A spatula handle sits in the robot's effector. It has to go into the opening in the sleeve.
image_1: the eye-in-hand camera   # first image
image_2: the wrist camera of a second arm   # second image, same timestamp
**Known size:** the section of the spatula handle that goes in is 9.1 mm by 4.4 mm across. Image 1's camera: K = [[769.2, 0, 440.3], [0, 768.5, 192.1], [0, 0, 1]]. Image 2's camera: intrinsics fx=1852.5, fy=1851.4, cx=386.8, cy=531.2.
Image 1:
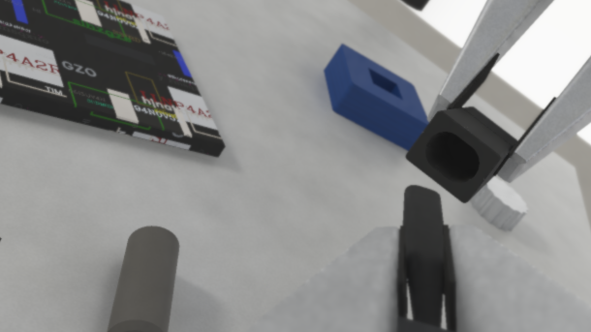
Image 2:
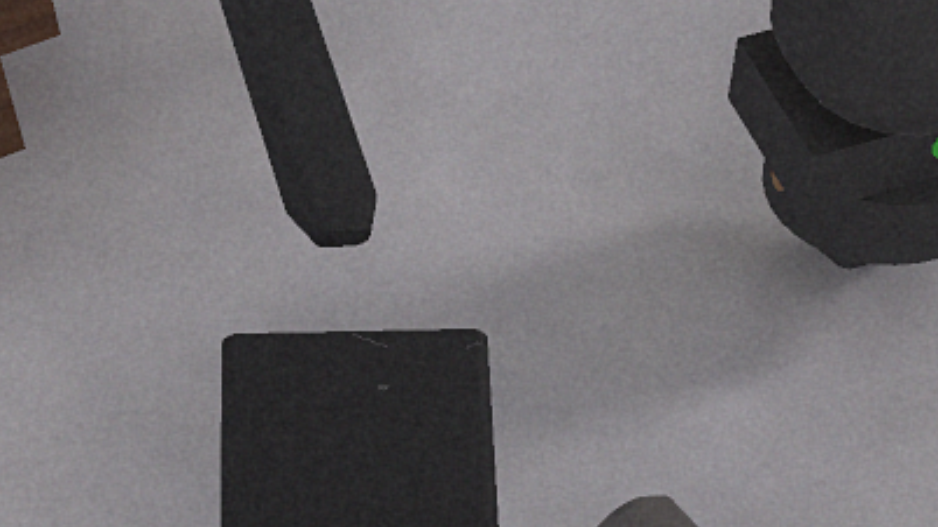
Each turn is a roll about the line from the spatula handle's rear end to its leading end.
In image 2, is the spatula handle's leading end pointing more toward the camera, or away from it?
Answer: toward
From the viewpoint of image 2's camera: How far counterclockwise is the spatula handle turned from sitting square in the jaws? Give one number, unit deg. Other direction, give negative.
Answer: 19
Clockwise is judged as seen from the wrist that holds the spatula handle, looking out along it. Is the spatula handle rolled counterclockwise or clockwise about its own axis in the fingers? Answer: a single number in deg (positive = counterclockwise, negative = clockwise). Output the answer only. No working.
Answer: -19
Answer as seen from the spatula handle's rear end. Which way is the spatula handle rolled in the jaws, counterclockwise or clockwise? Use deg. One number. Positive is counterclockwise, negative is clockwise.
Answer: -19
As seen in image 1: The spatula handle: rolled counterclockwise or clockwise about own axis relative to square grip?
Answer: clockwise
